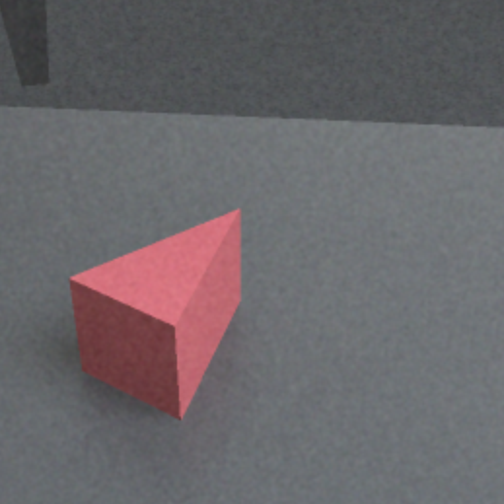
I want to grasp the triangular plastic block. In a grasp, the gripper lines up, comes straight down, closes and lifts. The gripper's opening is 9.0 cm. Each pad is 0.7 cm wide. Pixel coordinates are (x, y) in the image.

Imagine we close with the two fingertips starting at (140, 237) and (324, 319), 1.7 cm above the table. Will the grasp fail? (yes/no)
no
